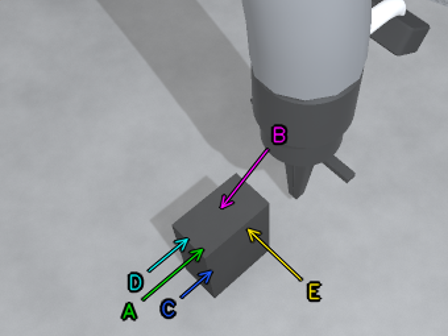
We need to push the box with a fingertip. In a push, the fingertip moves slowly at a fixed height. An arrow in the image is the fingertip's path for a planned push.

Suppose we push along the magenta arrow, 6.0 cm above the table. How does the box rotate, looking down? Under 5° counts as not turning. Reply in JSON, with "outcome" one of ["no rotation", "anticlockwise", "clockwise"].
{"outcome": "anticlockwise"}
